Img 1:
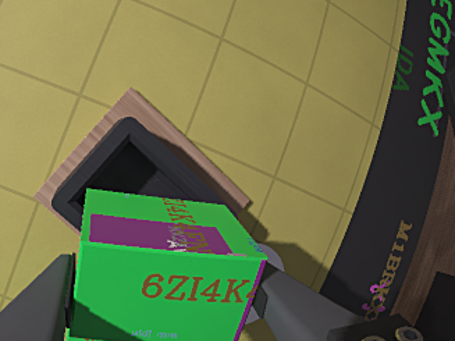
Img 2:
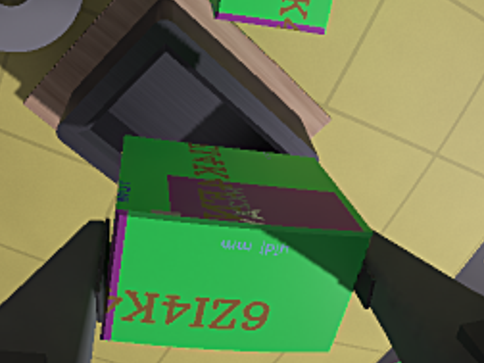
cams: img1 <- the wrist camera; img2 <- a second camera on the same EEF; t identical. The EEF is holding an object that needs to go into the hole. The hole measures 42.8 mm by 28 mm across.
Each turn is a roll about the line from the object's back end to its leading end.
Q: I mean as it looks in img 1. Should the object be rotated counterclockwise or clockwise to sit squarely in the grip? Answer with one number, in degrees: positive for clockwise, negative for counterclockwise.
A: -8
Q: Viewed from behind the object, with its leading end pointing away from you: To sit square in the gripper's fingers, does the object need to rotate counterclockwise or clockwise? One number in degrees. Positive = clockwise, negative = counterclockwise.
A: -8
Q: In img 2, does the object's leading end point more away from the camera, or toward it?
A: away
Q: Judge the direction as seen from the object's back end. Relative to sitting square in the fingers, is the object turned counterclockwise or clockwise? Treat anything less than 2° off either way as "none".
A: clockwise
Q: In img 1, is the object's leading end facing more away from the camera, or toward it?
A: away
